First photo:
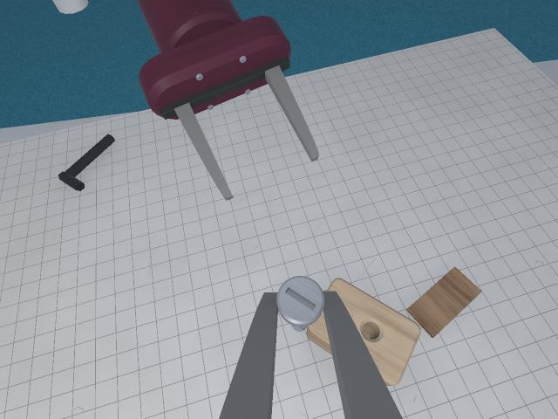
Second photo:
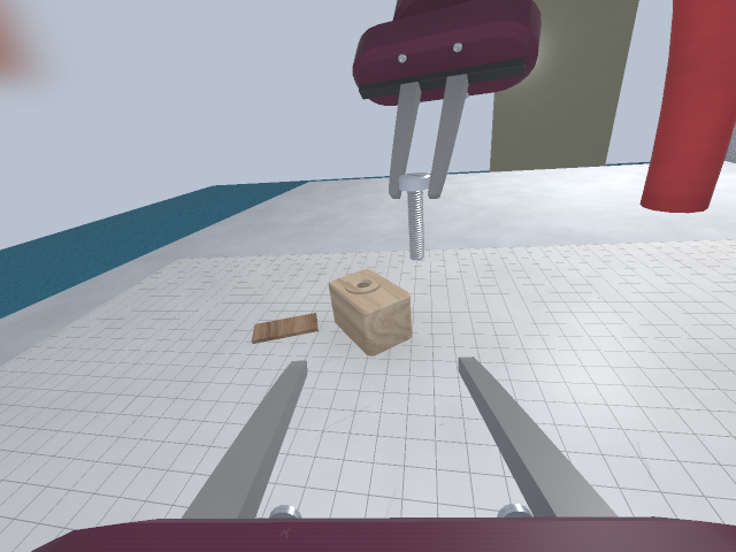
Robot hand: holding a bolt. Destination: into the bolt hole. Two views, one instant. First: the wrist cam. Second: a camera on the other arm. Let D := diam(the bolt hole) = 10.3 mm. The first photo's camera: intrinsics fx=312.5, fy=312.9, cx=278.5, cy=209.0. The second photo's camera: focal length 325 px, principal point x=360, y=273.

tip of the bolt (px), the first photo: x=299, y=322
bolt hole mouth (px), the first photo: x=372, y=329
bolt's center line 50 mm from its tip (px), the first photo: x=300, y=301
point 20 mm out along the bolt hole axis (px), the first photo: x=379, y=324
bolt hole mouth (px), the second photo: x=362, y=283
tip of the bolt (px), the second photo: x=417, y=257
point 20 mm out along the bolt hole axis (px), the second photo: x=359, y=259
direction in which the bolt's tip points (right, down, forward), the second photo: [0.11, 0.90, 0.43]
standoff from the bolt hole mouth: 26 mm
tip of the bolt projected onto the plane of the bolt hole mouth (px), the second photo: x=418, y=291
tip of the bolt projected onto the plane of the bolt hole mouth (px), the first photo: x=299, y=329

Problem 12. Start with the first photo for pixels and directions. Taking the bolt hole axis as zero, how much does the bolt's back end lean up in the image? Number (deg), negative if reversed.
0
